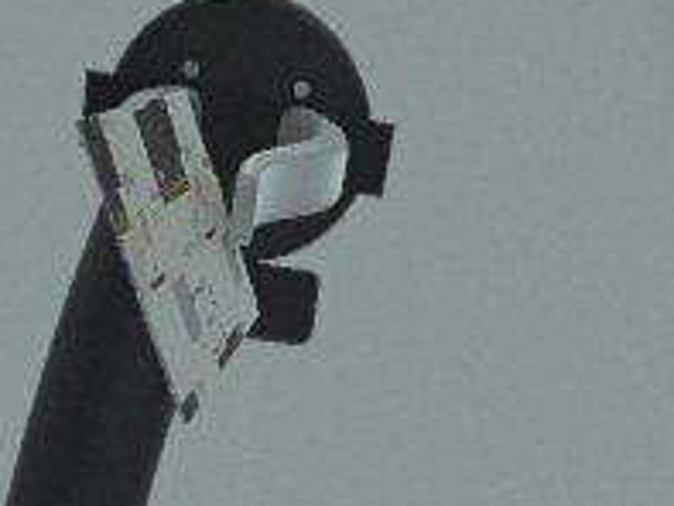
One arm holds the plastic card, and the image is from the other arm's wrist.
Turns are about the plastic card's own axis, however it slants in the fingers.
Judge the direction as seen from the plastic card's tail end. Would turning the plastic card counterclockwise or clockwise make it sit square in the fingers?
counterclockwise
